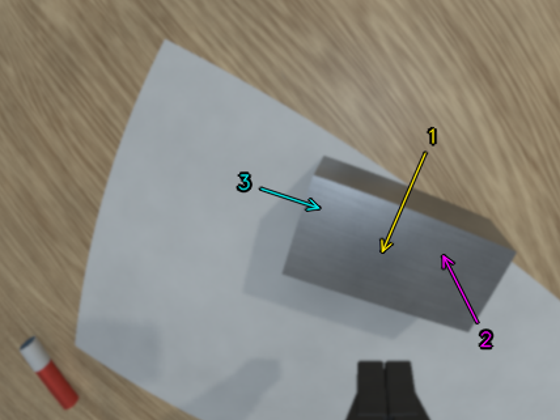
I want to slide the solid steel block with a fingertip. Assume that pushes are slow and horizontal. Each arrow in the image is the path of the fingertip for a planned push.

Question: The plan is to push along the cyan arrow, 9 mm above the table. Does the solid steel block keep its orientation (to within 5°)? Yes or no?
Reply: Yes
